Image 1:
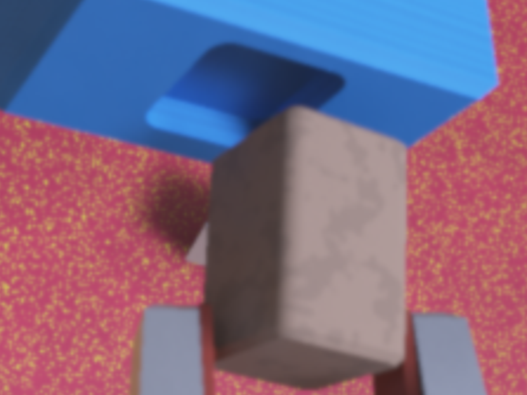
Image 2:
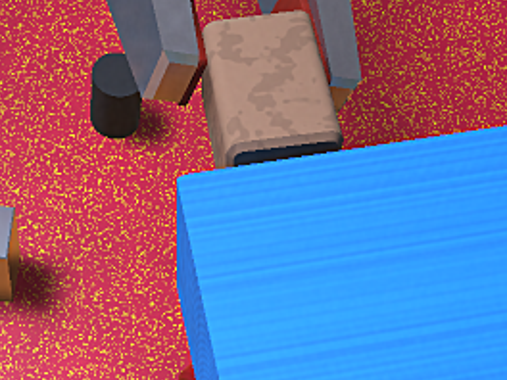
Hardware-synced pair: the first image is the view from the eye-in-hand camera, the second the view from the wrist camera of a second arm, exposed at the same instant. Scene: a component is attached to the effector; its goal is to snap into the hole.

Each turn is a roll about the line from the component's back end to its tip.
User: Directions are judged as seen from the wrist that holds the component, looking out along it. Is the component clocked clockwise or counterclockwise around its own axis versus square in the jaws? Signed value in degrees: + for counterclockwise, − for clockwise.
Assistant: -22

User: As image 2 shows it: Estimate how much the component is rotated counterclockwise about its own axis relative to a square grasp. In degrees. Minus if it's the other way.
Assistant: 22

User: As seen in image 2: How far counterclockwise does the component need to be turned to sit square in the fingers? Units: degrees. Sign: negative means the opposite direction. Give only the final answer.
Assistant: -22

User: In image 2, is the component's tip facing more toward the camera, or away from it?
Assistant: toward
